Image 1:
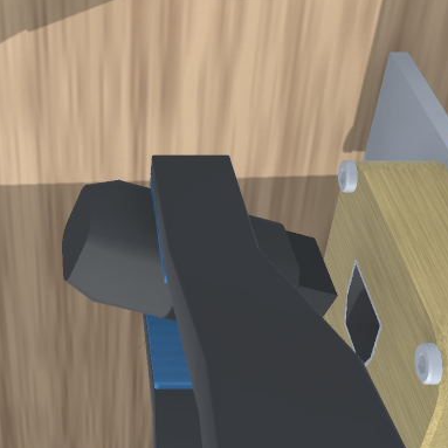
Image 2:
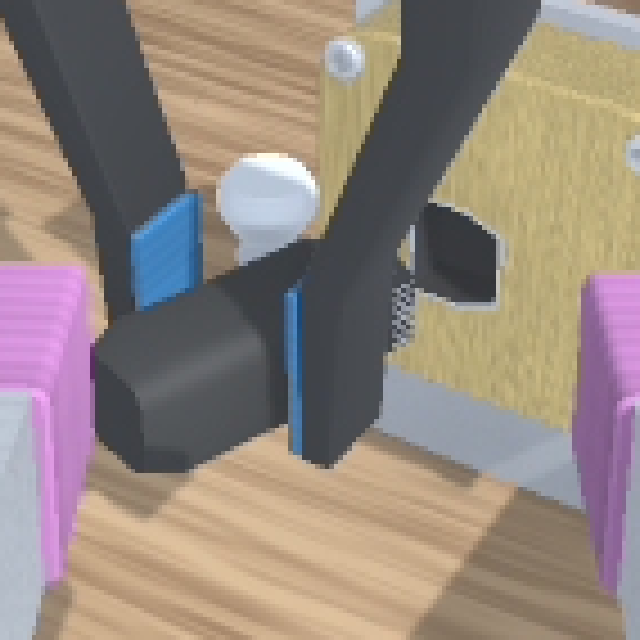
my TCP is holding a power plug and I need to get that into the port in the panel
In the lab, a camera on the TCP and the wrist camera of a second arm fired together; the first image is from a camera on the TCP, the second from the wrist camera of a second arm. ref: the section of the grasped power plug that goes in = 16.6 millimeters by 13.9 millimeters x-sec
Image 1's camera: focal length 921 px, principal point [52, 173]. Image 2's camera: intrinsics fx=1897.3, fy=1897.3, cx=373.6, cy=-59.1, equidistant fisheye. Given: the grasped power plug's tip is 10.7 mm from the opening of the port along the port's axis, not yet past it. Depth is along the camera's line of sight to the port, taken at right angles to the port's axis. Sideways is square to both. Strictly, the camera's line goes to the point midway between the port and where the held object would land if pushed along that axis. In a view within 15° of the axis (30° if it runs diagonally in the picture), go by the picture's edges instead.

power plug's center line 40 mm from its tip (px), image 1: [120, 243]
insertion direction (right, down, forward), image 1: [1.00, 0.00, 0.00]
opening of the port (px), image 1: [360, 319]
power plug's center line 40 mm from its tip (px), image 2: [165, 389]
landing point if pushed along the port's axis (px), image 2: [419, 252]
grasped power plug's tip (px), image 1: [309, 291]
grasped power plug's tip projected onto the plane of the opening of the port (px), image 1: [364, 291]
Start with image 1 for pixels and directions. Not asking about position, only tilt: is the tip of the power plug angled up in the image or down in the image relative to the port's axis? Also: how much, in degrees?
down, 13 degrees
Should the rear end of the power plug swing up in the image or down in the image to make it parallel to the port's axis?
down
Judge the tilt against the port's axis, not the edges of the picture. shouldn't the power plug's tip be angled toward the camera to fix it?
yes
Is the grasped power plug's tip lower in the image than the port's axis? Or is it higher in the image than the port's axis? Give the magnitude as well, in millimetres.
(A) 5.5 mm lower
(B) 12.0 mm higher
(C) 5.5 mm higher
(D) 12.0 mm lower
C
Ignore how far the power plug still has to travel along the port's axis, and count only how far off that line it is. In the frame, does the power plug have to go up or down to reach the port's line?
It has to go down in the frame.
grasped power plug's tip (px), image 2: [384, 287]
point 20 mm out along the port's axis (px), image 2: [388, 325]
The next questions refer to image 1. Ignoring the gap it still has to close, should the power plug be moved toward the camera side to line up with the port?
No
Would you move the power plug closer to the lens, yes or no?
No
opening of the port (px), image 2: [454, 257]
